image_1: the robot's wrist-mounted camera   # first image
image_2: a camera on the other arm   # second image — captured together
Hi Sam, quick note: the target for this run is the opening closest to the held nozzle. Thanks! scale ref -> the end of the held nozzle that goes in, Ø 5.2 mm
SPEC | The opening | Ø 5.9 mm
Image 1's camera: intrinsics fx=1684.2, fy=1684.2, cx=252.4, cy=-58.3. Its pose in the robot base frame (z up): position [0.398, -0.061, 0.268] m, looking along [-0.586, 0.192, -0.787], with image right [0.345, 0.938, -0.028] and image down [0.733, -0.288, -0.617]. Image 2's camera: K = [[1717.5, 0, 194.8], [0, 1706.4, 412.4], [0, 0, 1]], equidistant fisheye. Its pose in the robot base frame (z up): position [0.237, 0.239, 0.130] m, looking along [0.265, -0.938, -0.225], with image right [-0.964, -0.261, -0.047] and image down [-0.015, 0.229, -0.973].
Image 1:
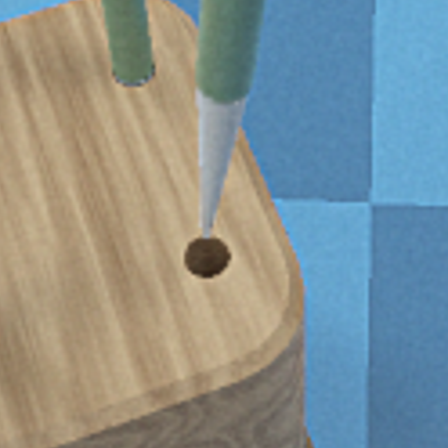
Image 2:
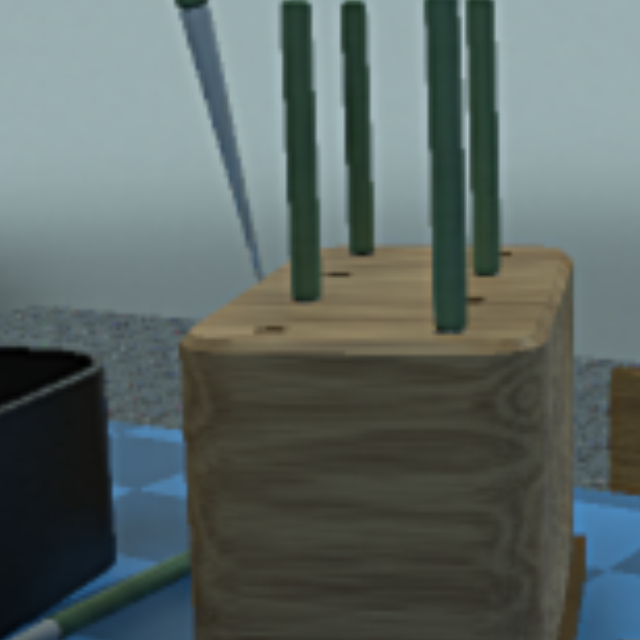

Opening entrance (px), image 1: (207, 256)
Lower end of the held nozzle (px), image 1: (205, 235)
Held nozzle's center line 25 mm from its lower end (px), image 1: (214, 161)
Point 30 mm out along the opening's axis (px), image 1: (193, 130)
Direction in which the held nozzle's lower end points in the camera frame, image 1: [-0.06, 0.47, 0.88]
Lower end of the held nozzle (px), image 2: (261, 281)
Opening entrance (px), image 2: (271, 329)
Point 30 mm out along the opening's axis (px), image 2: (263, 152)
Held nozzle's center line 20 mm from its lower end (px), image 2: (233, 165)
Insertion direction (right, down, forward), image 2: [0.05, 0.97, 0.22]
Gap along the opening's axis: 8 mm
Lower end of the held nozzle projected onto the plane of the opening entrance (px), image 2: (263, 329)
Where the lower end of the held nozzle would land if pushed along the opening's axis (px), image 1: (209, 266)
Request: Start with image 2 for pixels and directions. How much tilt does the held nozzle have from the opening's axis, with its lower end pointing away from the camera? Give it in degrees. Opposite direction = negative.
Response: -1
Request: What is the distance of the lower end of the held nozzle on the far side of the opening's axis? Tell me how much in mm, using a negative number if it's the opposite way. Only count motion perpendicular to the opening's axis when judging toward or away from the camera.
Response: +1
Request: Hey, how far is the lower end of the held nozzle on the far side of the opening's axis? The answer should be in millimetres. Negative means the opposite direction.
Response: +1
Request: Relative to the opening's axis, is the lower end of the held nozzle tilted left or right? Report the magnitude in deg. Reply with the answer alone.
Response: 11° right
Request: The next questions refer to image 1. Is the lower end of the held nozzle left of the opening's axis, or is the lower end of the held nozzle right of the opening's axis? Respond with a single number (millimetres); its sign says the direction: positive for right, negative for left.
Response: 0
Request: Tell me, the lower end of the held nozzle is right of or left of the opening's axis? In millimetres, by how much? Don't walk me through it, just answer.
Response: 0 mm
